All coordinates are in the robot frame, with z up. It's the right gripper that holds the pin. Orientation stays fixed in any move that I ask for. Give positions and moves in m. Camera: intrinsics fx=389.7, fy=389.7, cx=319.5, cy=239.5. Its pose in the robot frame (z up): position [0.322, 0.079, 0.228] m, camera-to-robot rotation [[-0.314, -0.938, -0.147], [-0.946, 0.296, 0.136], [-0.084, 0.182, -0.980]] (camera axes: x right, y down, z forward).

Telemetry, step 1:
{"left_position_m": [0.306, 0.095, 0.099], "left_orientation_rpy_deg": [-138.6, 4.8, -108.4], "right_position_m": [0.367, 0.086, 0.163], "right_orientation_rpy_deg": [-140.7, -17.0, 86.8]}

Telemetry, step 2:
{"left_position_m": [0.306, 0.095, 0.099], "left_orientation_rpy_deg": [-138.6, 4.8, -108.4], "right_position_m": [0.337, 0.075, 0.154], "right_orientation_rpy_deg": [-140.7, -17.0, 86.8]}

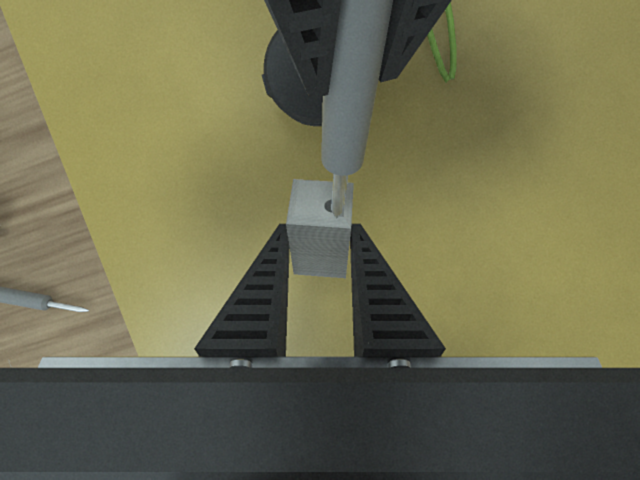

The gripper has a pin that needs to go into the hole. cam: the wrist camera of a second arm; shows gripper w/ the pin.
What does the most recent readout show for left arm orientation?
[-138.6, 4.8, -108.4]
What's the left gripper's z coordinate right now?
0.099 m
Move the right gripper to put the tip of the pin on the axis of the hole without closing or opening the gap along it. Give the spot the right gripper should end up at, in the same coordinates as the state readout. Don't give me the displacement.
[0.341, 0.075, 0.151]
